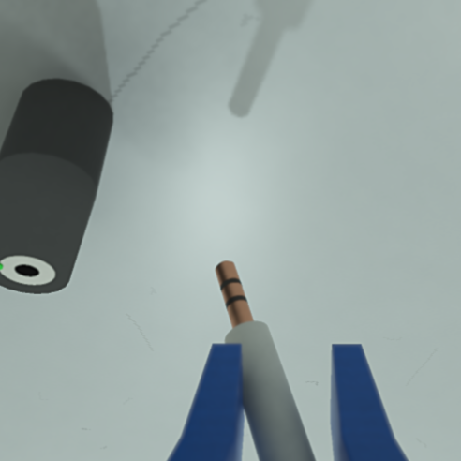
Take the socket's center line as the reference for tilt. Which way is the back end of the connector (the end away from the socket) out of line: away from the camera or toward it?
Toward it
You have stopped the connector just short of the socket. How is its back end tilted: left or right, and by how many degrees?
Right, 15°
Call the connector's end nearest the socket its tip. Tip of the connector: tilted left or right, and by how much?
Left by 15°
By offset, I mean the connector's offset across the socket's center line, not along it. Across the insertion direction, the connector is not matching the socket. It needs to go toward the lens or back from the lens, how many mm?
Back from the lens, 11.7 mm.
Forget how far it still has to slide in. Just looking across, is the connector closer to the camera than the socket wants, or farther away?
closer
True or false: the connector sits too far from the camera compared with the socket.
False
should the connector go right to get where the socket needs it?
no
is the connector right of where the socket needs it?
yes
